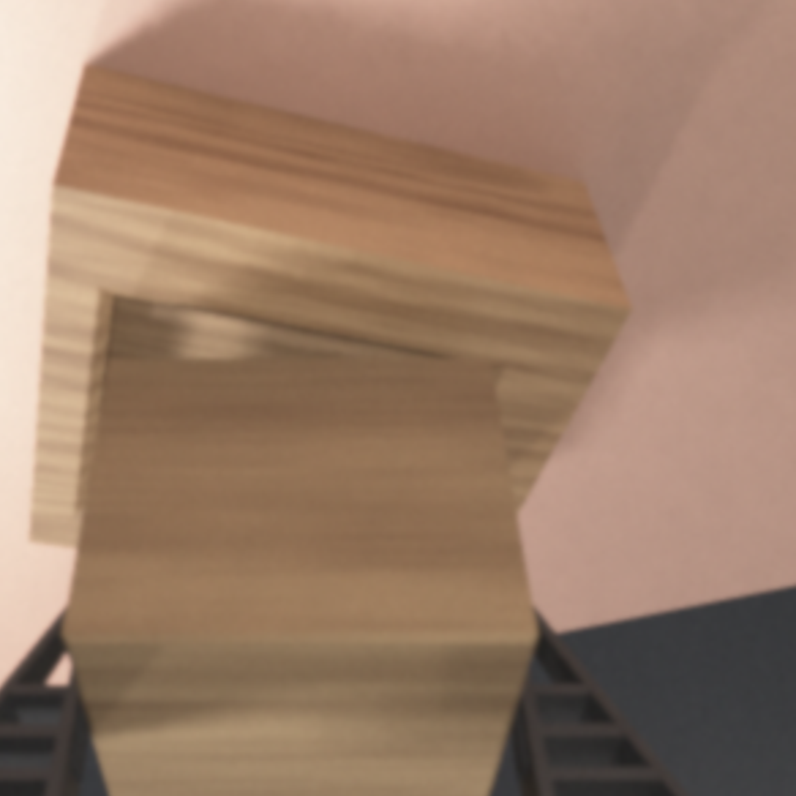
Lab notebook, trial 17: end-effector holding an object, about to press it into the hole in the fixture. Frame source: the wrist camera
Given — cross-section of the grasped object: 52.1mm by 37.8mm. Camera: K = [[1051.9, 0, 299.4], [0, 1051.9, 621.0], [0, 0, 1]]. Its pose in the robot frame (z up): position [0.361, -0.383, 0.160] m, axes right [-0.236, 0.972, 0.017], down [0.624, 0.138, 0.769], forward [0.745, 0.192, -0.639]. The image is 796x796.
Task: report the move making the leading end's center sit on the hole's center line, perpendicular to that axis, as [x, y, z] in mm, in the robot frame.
[2.3, -3.3, 0.0]
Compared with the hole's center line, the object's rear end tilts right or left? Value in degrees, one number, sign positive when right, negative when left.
-1
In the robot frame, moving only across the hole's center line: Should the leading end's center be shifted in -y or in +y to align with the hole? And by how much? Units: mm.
-y, 3 mm
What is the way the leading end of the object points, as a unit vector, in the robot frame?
[-0.04, 0.01, -1.00]
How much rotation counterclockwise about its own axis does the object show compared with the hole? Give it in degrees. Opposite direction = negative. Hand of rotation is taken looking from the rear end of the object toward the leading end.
+14
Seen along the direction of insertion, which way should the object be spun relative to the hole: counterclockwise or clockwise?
It should be spun clockwise.
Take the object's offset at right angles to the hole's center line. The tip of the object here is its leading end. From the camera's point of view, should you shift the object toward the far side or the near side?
The far side
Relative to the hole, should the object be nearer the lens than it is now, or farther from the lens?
Farther
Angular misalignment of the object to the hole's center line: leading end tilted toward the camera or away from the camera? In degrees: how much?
Toward, 2°
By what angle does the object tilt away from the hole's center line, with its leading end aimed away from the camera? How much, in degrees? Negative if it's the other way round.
-2
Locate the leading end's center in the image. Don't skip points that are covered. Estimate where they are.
(299, 457)
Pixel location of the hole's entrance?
(275, 446)
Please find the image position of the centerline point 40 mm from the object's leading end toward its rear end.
(299, 674)
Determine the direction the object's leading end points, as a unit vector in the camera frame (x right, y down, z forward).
[0.00, -0.79, 0.61]
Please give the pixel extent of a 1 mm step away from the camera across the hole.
4.9
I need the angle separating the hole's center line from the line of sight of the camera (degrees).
41°
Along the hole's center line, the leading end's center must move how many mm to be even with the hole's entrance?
4 mm
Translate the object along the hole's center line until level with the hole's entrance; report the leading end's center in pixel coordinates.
(299, 439)
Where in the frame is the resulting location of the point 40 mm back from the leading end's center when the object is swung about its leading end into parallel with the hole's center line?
(305, 667)
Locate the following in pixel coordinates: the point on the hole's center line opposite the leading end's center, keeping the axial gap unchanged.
(275, 464)
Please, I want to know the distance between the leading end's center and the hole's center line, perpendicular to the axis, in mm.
4 mm
